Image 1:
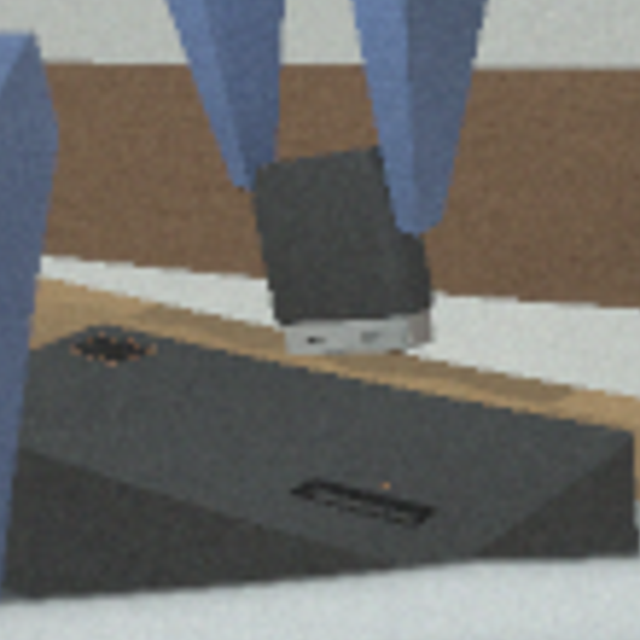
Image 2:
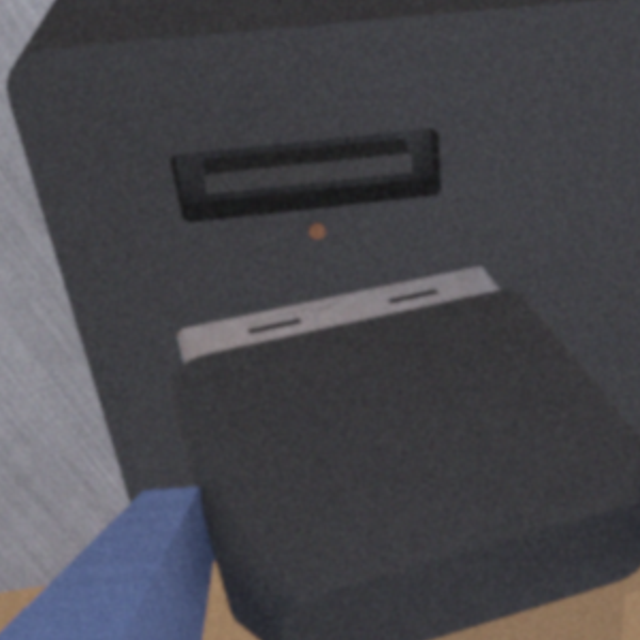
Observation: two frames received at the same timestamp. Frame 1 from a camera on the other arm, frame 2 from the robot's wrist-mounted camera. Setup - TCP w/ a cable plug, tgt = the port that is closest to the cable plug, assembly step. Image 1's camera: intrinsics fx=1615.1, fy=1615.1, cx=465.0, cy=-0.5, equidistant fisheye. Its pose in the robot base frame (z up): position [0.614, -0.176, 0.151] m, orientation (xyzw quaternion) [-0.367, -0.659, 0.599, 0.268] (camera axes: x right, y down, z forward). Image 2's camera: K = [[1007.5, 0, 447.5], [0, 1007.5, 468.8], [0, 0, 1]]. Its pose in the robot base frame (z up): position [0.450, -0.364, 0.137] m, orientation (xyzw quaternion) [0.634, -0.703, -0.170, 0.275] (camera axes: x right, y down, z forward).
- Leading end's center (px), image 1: (359, 348)
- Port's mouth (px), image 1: (362, 502)
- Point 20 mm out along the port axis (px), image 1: (350, 406)
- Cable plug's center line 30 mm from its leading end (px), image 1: (329, 192)
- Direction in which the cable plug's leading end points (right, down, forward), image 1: [0.18, 0.98, -0.05]
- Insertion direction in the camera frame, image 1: [0.09, 0.99, 0.14]
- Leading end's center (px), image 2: (340, 328)
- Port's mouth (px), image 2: (310, 175)
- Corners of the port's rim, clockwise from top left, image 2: (168, 155), (438, 127), (441, 195), (183, 223)
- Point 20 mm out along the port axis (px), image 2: (321, 243)
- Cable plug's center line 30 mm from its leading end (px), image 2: (446, 526)
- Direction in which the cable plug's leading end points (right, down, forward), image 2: [-0.36, -0.62, 0.70]
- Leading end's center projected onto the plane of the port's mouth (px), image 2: (319, 214)
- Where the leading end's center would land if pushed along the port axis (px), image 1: (376, 491)
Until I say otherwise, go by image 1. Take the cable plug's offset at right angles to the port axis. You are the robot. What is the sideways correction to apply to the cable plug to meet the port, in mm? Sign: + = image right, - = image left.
-3 mm
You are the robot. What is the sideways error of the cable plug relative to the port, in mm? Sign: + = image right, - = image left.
+3 mm
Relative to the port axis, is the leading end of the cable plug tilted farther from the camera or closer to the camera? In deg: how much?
Closer, 11.5°
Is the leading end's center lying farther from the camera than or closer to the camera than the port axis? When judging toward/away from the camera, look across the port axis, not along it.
Farther
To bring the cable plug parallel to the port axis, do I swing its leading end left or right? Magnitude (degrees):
Left, 4.5°
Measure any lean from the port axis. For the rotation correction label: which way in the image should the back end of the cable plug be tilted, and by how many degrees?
Right, 4.5°
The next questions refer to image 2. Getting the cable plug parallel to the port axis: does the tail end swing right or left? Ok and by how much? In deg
Left, 10.7°
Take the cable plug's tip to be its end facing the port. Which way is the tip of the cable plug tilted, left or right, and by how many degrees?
Left, 10.7 degrees
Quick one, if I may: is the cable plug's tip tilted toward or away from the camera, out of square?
Toward
